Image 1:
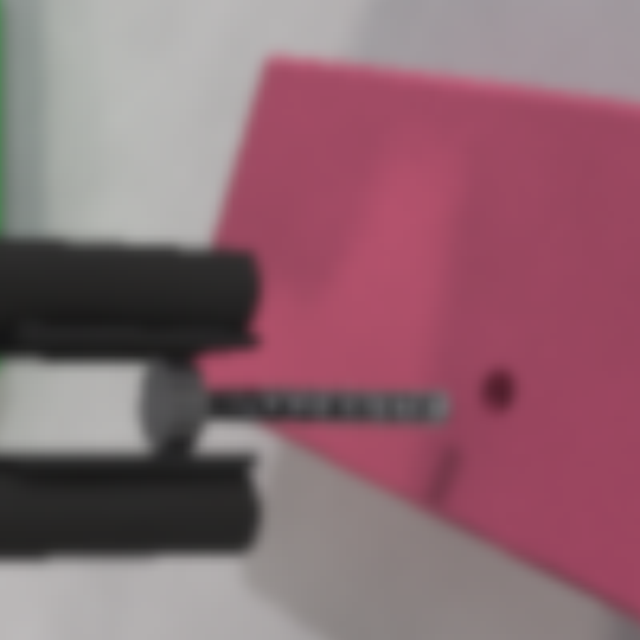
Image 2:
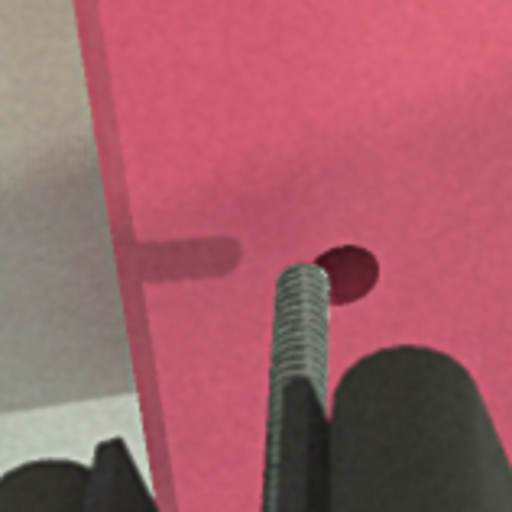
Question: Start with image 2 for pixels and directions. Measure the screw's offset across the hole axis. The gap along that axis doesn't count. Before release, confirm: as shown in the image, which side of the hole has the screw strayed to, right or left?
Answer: Left
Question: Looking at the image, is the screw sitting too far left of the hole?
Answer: Yes
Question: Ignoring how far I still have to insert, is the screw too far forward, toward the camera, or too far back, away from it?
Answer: It's too far forward.
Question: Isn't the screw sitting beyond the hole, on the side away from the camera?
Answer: No
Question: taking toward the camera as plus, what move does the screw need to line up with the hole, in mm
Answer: -2.9 mm
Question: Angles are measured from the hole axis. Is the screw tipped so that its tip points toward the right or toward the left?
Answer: Its tip points toward the right.
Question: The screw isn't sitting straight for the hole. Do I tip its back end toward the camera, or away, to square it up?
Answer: Away
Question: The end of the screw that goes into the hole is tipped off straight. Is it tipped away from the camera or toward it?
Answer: away
